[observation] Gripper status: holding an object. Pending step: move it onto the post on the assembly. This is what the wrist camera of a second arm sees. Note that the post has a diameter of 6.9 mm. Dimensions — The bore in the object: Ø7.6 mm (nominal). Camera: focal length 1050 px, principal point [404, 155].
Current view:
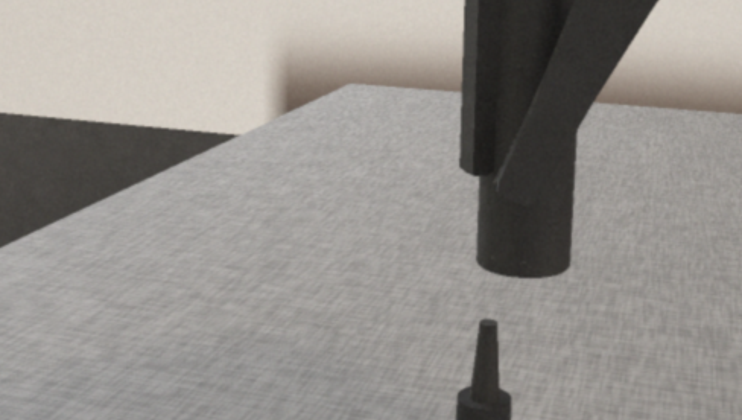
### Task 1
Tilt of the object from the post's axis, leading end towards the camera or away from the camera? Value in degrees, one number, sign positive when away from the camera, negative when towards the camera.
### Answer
-1.1
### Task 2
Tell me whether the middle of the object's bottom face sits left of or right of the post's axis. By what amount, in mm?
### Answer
Right, 3.4 mm
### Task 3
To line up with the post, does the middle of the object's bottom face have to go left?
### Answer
Yes
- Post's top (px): [488, 322]
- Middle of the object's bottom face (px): [522, 264]
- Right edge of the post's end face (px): [497, 323]
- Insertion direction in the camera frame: [-0.03, 0.97, 0.23]
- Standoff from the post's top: 7.1 mm
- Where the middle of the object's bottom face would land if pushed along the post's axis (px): [519, 324]
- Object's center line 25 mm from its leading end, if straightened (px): [536, 37]
